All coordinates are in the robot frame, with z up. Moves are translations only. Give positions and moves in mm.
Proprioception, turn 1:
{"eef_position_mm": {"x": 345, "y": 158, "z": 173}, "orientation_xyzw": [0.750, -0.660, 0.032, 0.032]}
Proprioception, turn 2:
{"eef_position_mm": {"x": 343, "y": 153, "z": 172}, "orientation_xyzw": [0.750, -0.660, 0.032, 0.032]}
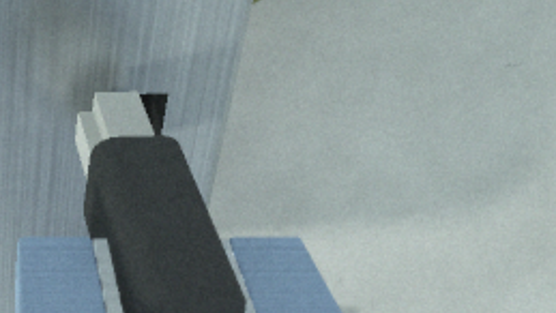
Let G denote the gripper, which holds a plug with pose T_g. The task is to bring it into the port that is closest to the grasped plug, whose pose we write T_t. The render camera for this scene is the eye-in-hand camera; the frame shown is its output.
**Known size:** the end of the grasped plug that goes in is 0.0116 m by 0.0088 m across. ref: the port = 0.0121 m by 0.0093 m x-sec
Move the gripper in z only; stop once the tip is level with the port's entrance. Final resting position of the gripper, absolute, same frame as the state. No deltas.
{"x": 343, "y": 153, "z": 167}
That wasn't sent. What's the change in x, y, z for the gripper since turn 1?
{"x": -2, "y": -5, "z": -1}
